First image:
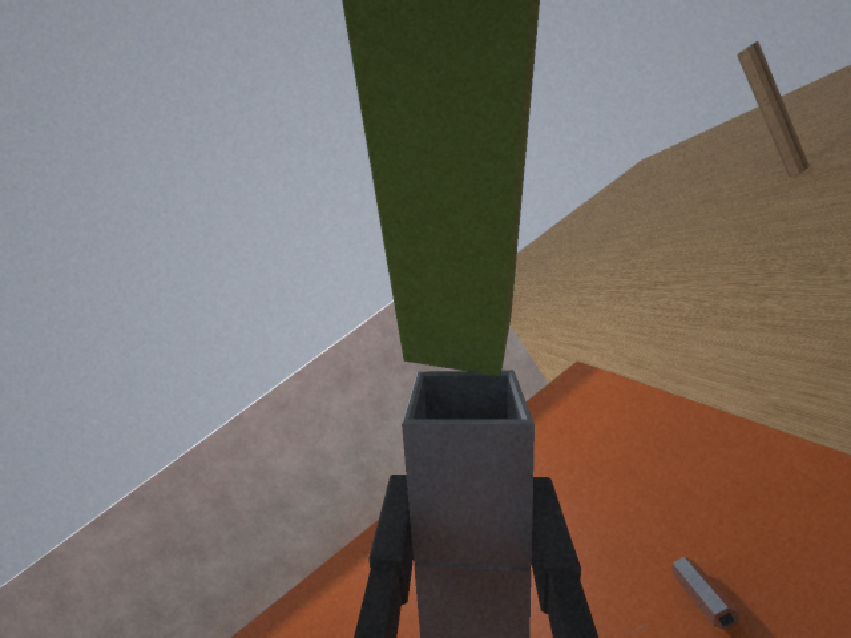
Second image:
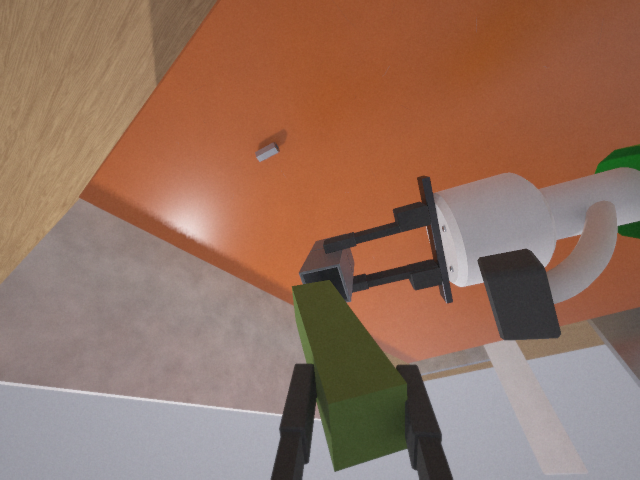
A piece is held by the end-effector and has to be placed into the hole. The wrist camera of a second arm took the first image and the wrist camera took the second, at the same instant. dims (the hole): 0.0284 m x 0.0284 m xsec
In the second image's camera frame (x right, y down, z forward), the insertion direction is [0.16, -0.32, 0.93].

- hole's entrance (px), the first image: (465, 392)
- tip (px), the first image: (460, 336)
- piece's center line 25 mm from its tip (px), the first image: (459, 265)
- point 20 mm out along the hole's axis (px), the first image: (463, 328)
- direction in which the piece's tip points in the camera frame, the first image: [0.08, 0.79, 0.61]
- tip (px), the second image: (312, 300)
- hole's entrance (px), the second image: (324, 287)
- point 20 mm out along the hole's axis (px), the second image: (320, 301)
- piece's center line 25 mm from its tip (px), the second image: (320, 317)
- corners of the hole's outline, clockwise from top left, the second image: (302, 275), (337, 267), (347, 299), (313, 306)
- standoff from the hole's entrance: 15.2 mm
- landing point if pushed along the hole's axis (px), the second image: (316, 290)
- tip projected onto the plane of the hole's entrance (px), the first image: (462, 381)

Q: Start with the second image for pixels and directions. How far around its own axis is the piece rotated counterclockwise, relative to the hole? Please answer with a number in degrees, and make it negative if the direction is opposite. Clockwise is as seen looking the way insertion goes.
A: -13

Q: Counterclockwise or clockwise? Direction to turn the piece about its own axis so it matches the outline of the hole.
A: counterclockwise

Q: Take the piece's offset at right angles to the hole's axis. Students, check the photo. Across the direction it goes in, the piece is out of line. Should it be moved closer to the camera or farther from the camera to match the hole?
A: Closer

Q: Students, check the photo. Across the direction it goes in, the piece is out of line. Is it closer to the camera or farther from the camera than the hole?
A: Farther

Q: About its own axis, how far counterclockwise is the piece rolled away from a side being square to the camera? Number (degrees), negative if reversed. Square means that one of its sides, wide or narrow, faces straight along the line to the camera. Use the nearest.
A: -17

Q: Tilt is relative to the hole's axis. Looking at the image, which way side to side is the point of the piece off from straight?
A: Left

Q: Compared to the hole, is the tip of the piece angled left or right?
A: Left.

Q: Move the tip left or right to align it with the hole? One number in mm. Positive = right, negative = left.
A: 5.8

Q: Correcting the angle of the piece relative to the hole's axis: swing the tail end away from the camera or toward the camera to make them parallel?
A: away

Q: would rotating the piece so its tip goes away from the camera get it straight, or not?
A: no
